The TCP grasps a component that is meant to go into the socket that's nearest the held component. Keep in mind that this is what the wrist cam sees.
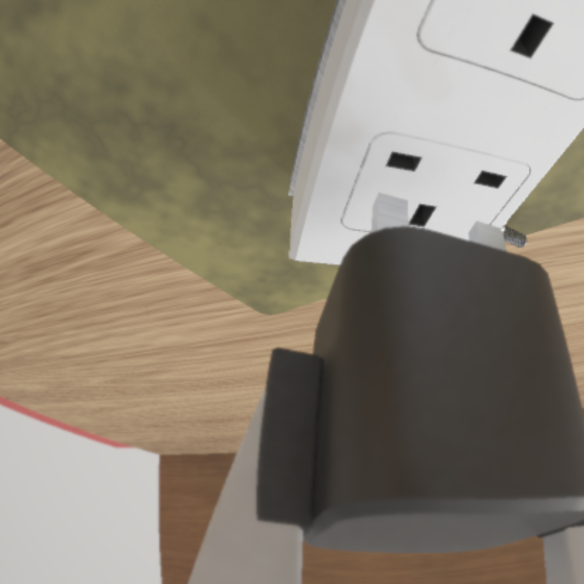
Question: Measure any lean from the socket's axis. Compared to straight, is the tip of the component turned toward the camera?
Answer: No

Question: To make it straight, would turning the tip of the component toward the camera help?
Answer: Yes

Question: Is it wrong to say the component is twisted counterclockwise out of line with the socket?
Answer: Yes

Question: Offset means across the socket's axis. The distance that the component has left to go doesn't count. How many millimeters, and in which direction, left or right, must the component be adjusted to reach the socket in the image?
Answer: 4.3 mm, right

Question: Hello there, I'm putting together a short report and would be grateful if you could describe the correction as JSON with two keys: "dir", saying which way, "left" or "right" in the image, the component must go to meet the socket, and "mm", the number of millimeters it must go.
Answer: {"dir": "right", "mm": 4.3}

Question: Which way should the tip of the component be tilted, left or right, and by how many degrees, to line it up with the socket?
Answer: Left, 3 degrees

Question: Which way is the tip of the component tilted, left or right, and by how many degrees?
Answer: Right, 3 degrees

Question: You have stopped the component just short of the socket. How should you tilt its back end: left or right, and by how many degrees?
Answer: Right, 3°
